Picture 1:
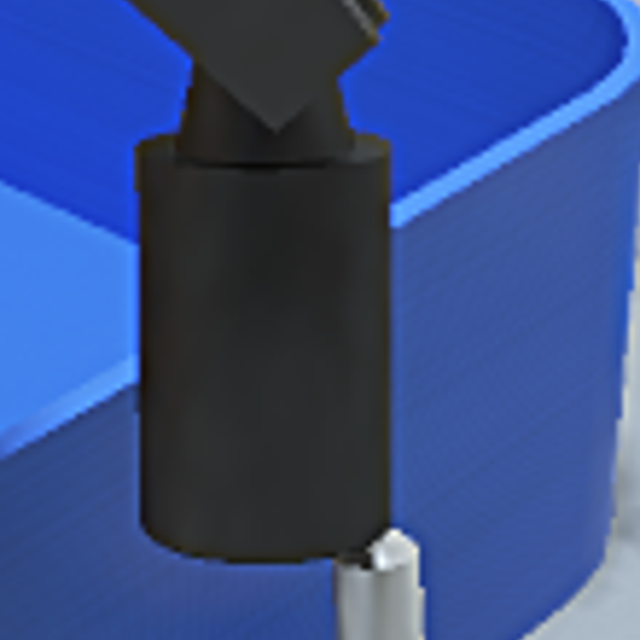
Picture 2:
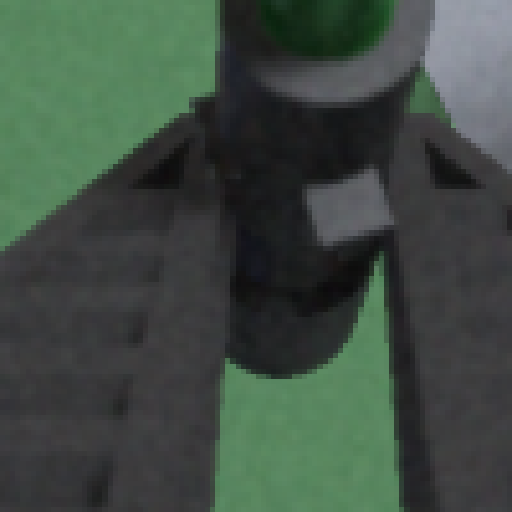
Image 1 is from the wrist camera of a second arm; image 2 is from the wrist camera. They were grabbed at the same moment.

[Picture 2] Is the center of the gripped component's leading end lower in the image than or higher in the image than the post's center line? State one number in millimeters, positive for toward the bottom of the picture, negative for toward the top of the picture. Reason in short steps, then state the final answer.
Leading end at [279, 296], post at [224, 238]
Gap along the axis ≈ 3.0 mm
Pushed straight on, it lands at [275, 302]
Its miss has a component of 63.0 px toward the bottom of the picture
Scale that way ≈ 10.95 px/mm
Offset = 63.0 / 10.95 = 5.8 mm
=> 5.8

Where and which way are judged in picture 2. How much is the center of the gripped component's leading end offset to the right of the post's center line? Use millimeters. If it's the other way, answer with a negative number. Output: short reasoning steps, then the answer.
Leading end at [279, 296], post at [224, 238]
Gap along the axis ≈ 3.0 mm
Pushed straight on, it lands at [275, 302]
Its miss has a component of 52.0 px to the right
Scale that way ≈ 10.89 px/mm
Offset = 52.0 / 10.89 = 4.8 mm
=> 4.8

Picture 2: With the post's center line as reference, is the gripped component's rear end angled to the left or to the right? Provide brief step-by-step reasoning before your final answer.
Leading end at [279, 296]
50 mm back along its center line: [311, 97]
If it were straight, that would be at [364, 140]
The difference has a component of 52.5 px to the left
At about 15.69 px/mm, that's 52.5 / 15.69 = 3.3 mm
Its rear end leans asin(3.3 / 50) = 4° that way, so its leading end points to the right
=> left

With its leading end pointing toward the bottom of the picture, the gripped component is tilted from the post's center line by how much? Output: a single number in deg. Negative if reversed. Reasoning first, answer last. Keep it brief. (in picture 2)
Leading end at [279, 296]
50 mm back along its center line: [311, 97]
If it were straight, that would be at [364, 140]
The difference has a component of 41.6 px toward the top of the picture
At about 15.27 px/mm, that's 41.6 / 15.27 = 2.7 mm
Its rear end leans asin(2.7 / 50) = 3° that way, so its leading end points toward the bottom of the picture
=> 3
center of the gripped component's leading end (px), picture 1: [267, 524]
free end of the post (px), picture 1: [373, 537]
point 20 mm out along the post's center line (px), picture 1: [352, 211]
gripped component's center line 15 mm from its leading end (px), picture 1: [265, 268]
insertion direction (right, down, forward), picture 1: [0.06, 0.98, 0.20]
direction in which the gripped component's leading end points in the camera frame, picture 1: [0.00, 0.99, 0.13]
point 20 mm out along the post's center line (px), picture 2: [243, 182]
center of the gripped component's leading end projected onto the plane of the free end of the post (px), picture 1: [270, 573]

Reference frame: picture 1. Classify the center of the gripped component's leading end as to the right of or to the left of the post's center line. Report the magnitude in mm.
left, 6.1 mm

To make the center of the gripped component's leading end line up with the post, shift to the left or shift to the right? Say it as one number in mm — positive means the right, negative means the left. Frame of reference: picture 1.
6.1
